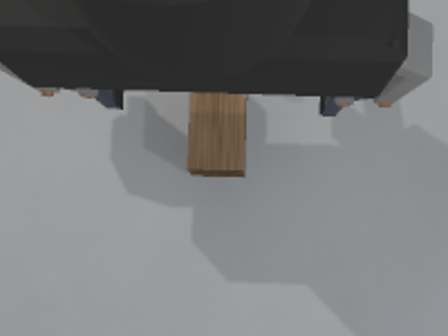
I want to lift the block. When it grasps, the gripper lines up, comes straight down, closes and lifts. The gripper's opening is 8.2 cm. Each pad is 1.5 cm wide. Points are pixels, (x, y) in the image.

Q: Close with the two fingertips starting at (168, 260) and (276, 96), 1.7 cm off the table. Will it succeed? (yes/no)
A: no
